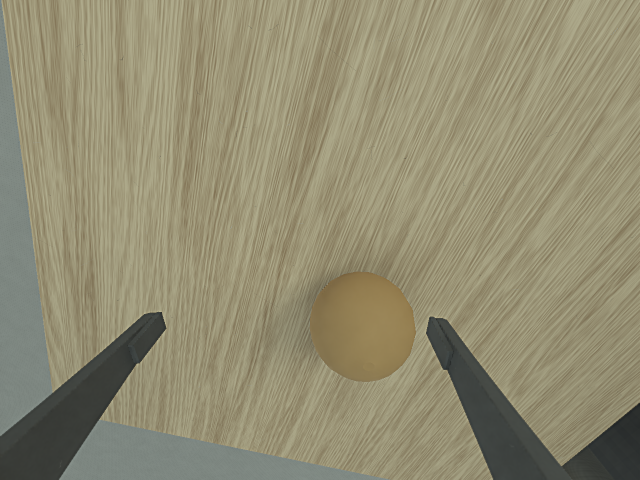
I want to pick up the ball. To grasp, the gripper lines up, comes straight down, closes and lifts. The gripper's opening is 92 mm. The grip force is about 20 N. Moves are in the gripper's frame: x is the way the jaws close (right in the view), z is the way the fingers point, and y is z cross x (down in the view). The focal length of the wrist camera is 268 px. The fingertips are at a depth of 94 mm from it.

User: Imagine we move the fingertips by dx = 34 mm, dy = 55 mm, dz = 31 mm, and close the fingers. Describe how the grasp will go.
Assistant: It slips out as the fingers close.
